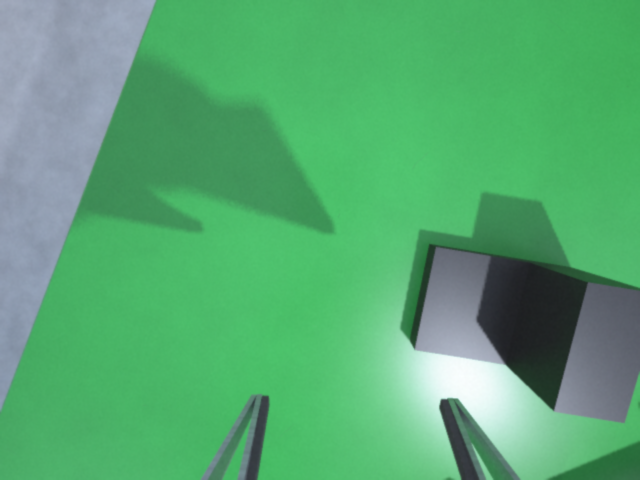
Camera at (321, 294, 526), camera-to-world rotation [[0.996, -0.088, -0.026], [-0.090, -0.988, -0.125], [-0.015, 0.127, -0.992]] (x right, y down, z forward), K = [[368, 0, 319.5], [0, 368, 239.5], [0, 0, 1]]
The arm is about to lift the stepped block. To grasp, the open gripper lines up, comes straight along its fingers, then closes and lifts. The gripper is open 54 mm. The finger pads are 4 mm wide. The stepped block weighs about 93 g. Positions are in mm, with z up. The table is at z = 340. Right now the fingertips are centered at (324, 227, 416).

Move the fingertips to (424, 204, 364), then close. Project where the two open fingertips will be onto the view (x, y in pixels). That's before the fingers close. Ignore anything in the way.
(507, 368) and (626, 370)

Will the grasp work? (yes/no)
yes

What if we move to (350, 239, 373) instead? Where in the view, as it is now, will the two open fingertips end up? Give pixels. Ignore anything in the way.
(341, 314) and (468, 316)

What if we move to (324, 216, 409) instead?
(276, 416) and (434, 419)

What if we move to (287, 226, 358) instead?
(211, 339) and (324, 341)

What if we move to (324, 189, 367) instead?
(294, 416) and (410, 418)
